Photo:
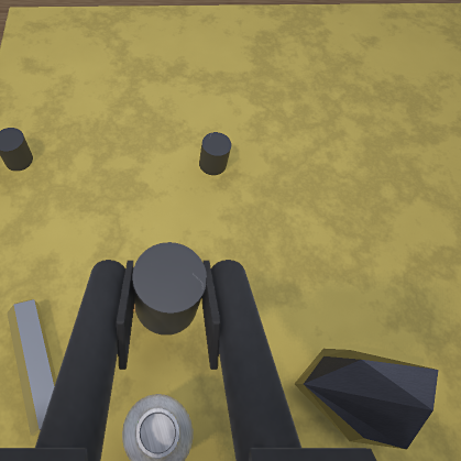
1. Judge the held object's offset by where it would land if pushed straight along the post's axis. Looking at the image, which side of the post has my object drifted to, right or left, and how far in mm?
Right, 3 mm
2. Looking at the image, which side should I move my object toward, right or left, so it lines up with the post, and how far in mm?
Left, 3 mm
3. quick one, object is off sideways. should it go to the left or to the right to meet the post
to the left
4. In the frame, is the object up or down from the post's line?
It's up from the line in the frame.
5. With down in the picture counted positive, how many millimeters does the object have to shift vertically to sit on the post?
43 mm
